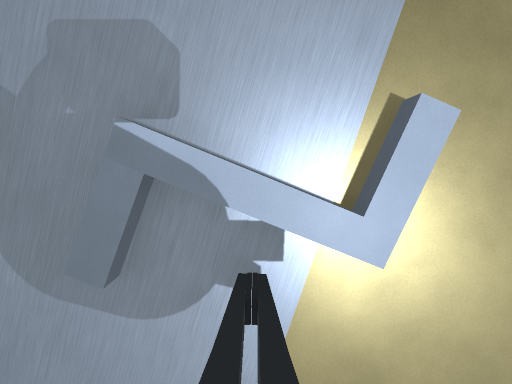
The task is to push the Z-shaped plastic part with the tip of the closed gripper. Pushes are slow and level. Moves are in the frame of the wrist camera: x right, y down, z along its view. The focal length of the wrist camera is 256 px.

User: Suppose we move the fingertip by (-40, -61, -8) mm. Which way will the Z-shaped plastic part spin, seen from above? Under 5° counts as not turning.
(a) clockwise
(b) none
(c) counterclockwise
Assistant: a
